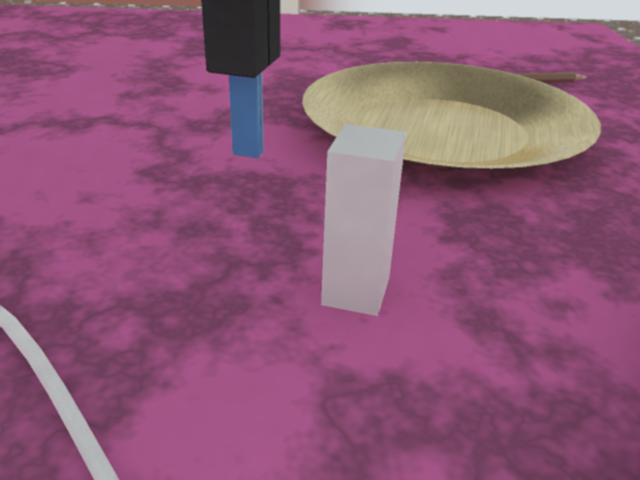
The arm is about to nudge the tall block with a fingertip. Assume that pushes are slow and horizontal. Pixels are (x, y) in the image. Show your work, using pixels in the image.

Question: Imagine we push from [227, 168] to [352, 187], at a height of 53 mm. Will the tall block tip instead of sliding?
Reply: Center of mass: [361, 222]
The push is 53 mm up, and the edge of the base is 13 mm past the center of mass.
Tipping takes table friction over about 0.2, and most tables have more.
Answer: Yes.
